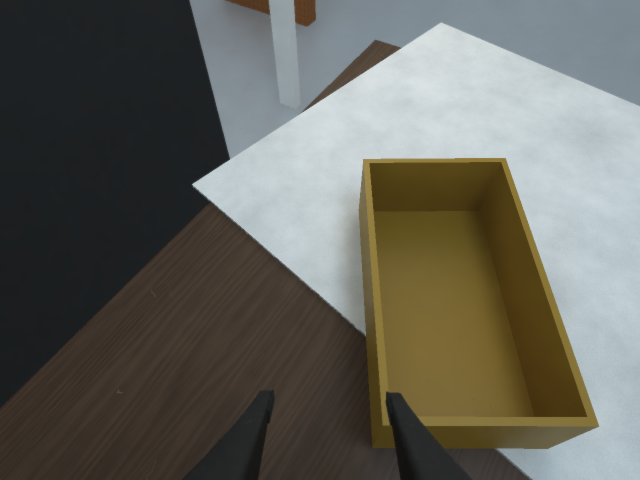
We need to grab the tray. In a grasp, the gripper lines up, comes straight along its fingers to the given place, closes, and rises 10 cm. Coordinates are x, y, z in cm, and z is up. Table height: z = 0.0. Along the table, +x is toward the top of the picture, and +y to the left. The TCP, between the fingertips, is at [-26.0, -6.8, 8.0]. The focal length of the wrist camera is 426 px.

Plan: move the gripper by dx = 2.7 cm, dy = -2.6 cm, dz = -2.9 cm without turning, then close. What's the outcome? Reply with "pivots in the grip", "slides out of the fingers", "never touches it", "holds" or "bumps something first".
holds

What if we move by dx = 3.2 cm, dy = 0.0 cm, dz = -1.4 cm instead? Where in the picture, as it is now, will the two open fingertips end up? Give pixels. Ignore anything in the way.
[281, 336] and [376, 338]

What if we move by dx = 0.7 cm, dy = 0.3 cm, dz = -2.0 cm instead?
[272, 392] and [372, 393]

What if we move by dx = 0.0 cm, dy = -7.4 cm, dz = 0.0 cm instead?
[449, 394] and [563, 396]

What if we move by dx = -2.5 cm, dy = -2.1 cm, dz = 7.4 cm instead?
[321, 415] and [513, 419]

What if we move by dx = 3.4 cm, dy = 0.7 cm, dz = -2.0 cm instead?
[267, 337] and [360, 338]

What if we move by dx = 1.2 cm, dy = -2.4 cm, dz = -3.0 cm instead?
[329, 387] and [425, 388]

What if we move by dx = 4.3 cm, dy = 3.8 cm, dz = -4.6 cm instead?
[220, 340] and [302, 341]
